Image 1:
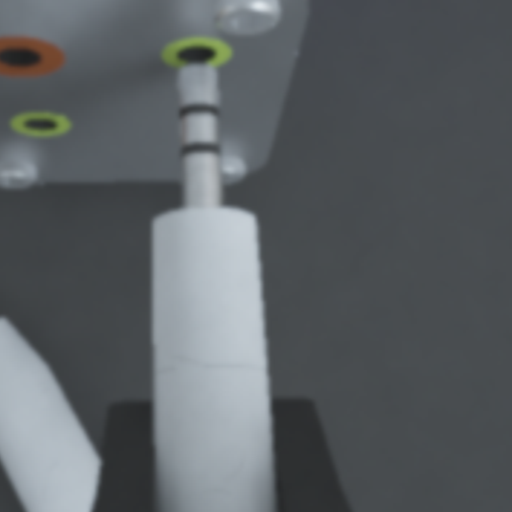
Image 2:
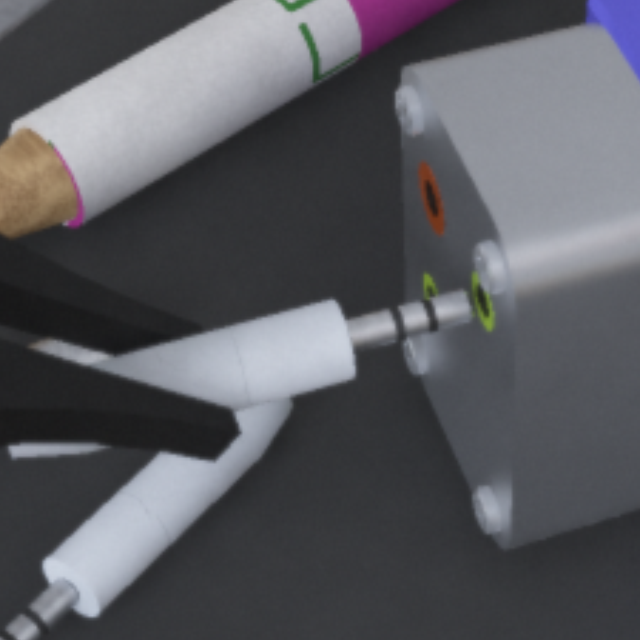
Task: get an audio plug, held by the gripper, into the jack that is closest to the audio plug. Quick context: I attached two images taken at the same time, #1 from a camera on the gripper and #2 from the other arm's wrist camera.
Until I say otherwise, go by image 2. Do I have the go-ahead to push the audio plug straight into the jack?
Yes. It's lined up and straight, so slide it straight in.
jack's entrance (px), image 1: (196, 53)
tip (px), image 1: (197, 67)
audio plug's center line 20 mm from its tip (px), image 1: (207, 300)
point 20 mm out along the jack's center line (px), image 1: (206, 281)
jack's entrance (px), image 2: (482, 301)
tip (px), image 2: (470, 304)
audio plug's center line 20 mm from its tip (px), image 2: (286, 354)
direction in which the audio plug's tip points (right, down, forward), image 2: [0.93, -0.23, 0.30]
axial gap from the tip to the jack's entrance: 1.4 mm
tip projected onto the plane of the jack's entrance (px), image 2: (483, 300)
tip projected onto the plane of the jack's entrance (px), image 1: (196, 53)
